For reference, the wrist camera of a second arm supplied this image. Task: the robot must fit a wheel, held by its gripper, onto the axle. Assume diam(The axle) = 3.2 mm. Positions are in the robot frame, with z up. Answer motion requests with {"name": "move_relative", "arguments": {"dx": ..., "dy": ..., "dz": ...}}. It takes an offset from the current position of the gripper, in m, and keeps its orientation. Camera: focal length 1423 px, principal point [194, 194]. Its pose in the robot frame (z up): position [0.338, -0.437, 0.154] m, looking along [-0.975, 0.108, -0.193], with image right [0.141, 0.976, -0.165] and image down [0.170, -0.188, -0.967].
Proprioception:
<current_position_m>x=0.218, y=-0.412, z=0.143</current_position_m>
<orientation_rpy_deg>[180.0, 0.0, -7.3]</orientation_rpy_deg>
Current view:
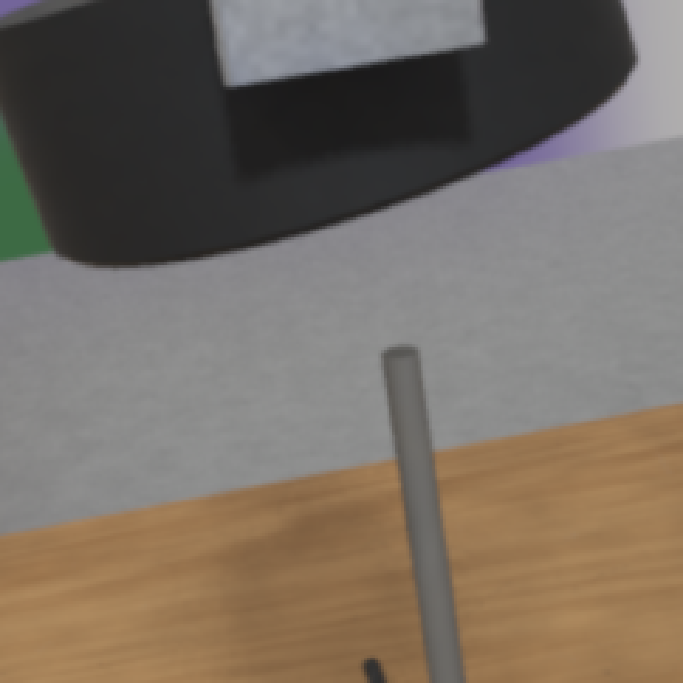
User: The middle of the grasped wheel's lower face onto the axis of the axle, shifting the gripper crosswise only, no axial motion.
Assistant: {"name": "move_relative", "arguments": {"dx": 0.005, "dy": 0.002, "dz": 0.000}}

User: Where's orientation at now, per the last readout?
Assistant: [180.0, 0.0, -7.3]

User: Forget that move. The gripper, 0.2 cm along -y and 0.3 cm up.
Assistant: {"name": "move_relative", "arguments": {"dx": 0.000, "dy": -0.002, "dz": 0.003}}
